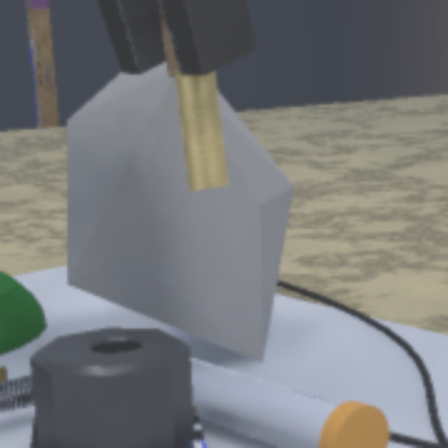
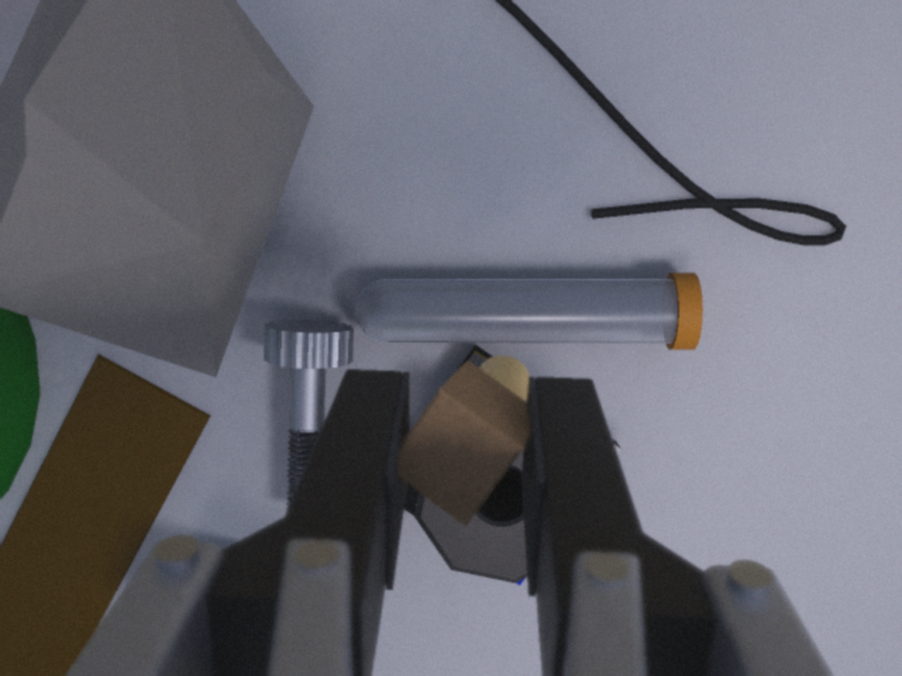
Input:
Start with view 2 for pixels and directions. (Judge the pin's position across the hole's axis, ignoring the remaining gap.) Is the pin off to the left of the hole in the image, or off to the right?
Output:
It's off to the left.

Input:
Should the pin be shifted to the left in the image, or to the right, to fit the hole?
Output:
It should be shifted to the right.

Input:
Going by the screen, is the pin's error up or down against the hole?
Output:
The error is up on the screen.

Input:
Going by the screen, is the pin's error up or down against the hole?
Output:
The error is up on the screen.

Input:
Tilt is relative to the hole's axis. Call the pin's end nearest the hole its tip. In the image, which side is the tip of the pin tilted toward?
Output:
Right

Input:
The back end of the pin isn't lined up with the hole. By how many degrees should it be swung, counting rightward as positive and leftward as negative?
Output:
+8.8°
